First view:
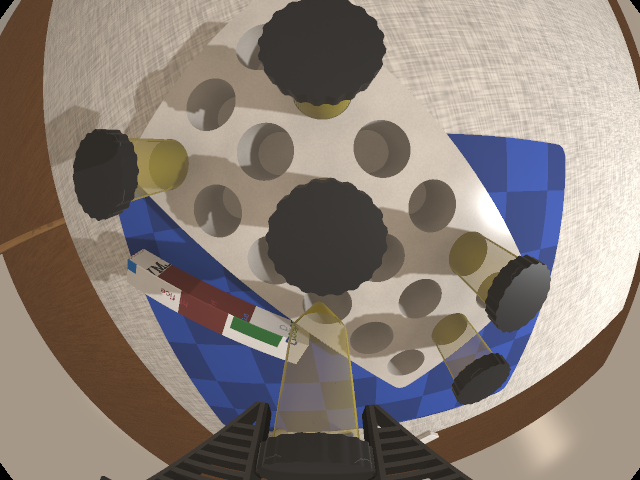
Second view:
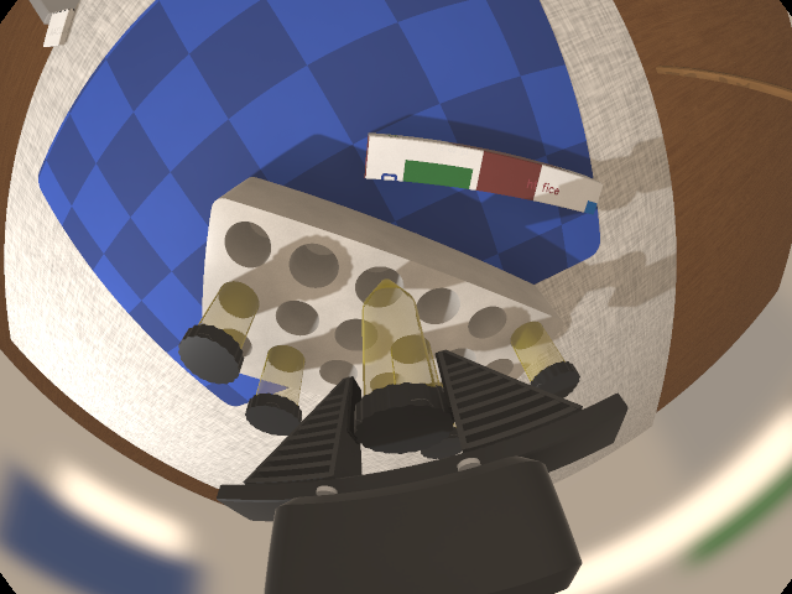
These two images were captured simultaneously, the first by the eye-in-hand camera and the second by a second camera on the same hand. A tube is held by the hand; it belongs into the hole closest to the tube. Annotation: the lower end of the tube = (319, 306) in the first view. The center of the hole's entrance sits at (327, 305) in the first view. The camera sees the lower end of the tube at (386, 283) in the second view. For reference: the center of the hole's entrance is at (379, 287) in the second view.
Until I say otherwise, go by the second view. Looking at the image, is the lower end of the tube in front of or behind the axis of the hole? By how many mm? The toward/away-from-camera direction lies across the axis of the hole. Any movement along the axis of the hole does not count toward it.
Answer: 2 mm in front
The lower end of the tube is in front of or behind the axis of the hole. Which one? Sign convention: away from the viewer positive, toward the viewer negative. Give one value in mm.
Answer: -2
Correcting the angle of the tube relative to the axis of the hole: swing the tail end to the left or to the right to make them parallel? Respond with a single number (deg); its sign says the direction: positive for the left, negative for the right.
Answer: 0
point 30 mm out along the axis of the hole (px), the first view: (328, 345)
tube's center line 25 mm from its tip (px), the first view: (318, 339)
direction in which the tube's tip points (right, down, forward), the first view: [0.00, -0.33, 0.95]
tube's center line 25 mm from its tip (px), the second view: (389, 313)
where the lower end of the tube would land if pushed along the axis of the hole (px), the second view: (386, 283)
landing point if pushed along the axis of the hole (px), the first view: (319, 306)
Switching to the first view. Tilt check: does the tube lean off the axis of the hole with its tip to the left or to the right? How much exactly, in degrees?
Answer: 0°
